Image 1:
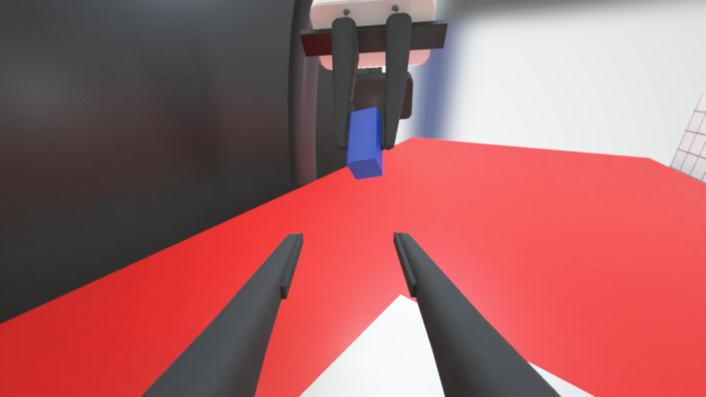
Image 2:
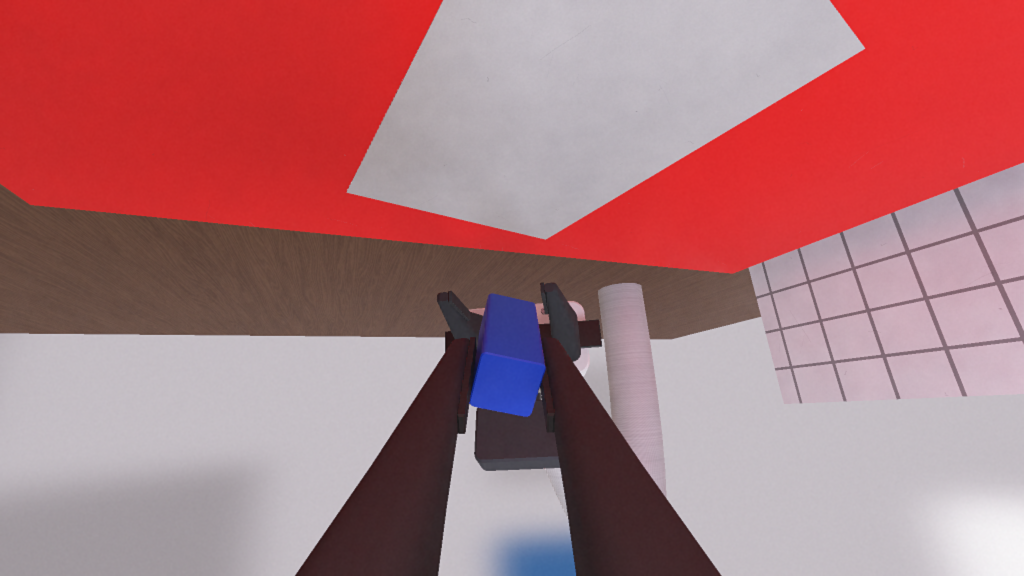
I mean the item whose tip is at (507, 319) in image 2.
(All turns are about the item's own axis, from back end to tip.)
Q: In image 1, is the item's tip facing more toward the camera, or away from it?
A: Toward

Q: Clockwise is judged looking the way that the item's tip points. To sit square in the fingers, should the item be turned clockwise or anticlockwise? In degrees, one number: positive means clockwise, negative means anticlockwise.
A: -14
